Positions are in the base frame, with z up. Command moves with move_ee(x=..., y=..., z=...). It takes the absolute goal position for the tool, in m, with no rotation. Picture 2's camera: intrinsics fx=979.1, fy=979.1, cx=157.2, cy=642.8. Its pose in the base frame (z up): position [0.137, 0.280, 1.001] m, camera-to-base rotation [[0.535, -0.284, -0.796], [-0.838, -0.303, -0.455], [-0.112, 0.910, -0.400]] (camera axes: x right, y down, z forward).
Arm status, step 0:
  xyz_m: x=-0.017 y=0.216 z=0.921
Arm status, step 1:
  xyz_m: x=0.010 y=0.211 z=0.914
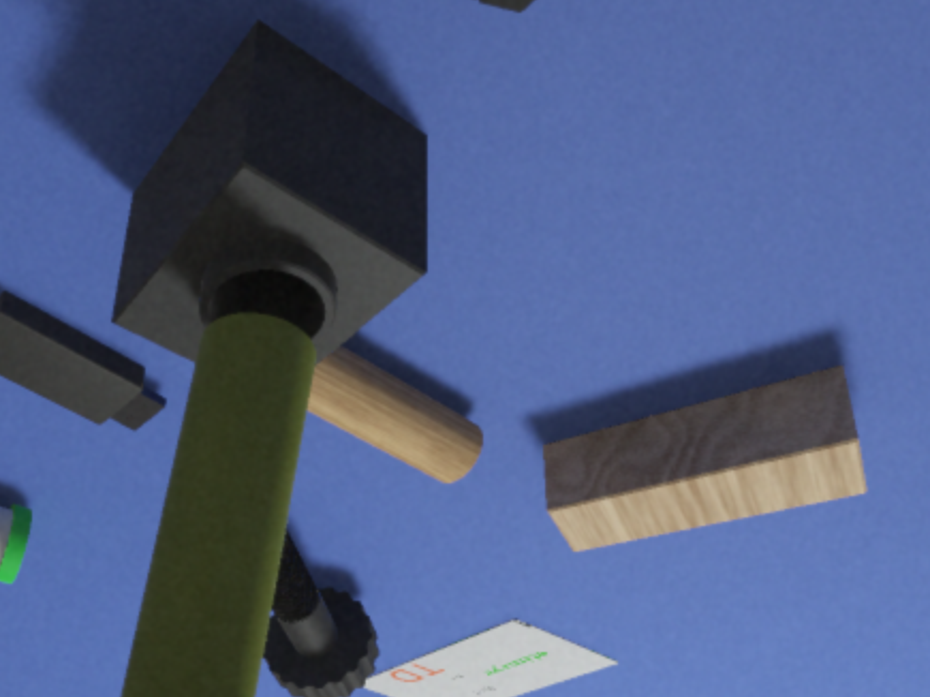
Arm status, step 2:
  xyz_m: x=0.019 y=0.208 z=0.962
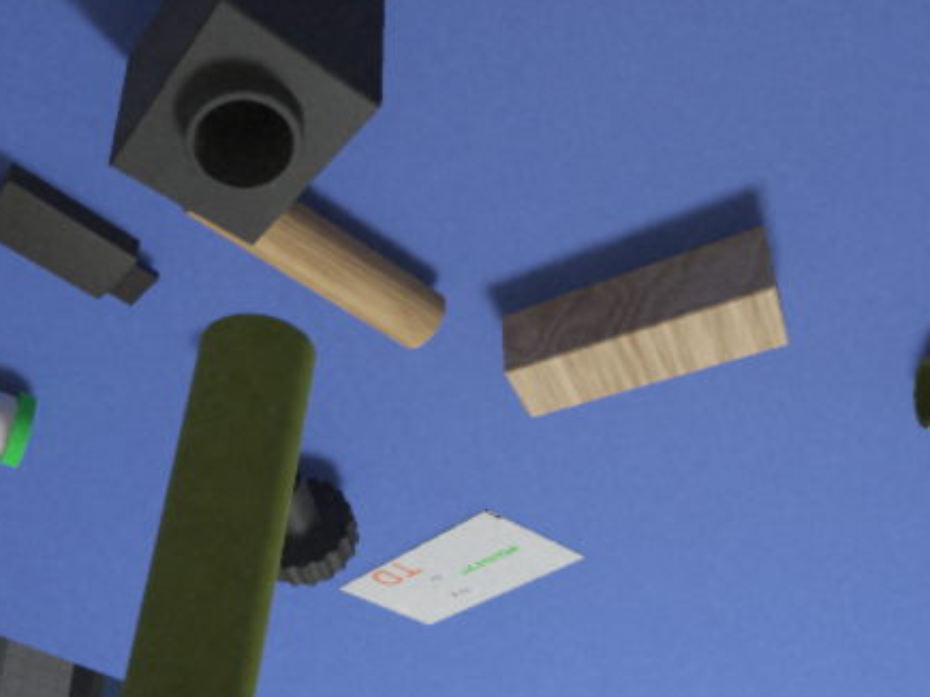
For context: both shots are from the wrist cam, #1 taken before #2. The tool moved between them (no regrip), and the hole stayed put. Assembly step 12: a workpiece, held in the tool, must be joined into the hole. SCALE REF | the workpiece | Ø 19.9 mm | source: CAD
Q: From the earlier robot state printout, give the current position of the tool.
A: x=0.019 y=0.208 z=0.962
